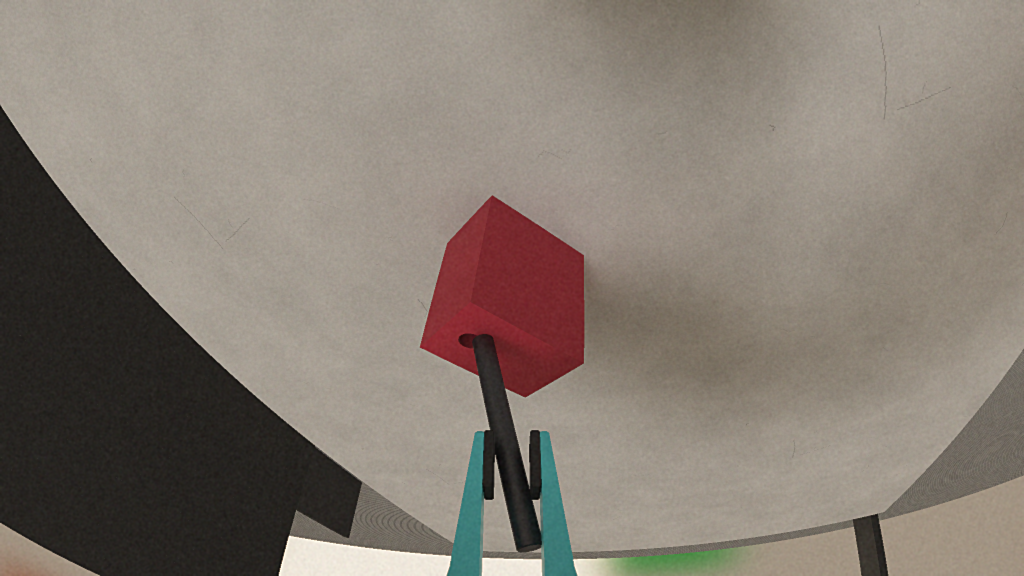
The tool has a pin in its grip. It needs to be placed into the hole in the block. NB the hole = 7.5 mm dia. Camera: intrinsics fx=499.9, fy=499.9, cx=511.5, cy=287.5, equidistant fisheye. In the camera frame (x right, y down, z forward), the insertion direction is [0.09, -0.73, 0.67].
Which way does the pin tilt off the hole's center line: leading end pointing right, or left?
Left
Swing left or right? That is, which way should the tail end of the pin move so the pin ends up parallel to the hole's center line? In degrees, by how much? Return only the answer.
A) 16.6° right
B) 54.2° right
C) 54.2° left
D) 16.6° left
D
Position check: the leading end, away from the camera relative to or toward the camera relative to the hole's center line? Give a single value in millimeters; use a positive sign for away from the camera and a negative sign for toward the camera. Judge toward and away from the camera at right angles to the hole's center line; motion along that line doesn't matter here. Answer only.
-3
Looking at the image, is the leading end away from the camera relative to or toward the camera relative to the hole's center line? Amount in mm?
3 mm toward
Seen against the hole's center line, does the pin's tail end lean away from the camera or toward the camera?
Toward
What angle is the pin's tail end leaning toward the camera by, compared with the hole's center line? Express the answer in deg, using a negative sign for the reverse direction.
4.5
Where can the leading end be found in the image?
[482, 340]
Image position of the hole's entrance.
[470, 341]
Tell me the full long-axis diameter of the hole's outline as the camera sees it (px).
25
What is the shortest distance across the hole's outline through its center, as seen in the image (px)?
15
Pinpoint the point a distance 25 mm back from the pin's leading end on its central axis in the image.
[498, 412]
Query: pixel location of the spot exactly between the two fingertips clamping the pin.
[511, 438]
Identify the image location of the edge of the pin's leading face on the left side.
[472, 340]
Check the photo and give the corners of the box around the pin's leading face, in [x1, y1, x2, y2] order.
[471, 333, 493, 347]
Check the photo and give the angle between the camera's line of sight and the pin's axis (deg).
51.7
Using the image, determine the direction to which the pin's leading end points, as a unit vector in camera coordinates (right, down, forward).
[-0.20, -0.70, 0.69]
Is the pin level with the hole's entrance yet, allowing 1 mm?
Yes
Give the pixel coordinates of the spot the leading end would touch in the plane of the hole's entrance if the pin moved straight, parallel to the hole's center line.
[483, 337]
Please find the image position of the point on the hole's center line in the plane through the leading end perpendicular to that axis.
[470, 343]
